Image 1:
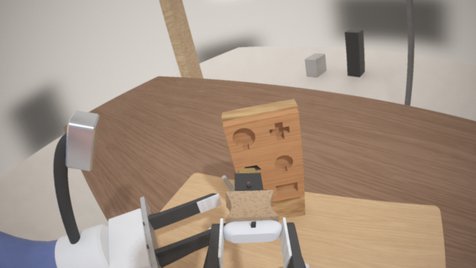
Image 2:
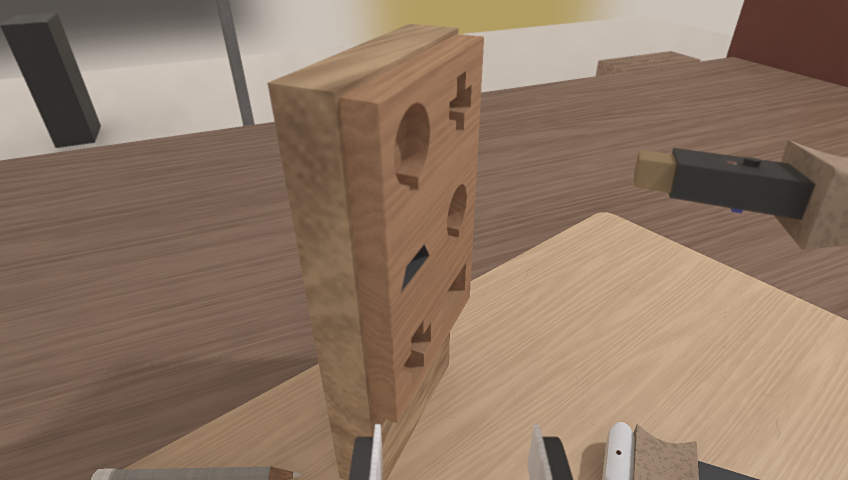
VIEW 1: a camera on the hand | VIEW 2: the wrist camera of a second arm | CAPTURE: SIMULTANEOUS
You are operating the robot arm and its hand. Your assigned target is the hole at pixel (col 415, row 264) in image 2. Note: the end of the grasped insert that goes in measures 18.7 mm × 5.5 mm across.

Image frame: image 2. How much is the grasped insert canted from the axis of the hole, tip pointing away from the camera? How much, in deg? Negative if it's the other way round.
-1.6
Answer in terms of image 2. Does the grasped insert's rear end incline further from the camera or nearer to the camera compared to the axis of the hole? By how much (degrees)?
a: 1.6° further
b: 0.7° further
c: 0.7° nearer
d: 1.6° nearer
a
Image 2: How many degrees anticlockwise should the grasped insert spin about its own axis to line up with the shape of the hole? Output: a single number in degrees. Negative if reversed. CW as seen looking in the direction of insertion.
+12.2
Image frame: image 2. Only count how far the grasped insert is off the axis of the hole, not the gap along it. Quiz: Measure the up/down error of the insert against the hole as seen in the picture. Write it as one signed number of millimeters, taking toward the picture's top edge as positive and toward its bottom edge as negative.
+38.2 mm
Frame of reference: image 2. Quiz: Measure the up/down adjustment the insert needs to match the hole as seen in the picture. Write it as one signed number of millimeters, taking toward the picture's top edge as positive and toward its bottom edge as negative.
-38.2 mm
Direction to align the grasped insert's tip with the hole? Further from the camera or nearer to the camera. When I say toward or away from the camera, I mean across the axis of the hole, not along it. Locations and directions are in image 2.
Further
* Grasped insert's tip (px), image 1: (246, 170)
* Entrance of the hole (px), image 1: (251, 168)
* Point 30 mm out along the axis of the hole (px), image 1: (252, 187)
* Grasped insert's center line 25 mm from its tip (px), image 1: (249, 192)
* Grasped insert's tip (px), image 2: (636, 165)
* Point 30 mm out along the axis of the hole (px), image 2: (507, 288)
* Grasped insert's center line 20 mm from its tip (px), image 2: (734, 180)
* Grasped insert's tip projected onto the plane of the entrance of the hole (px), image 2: (415, 130)
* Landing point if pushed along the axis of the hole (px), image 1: (245, 134)
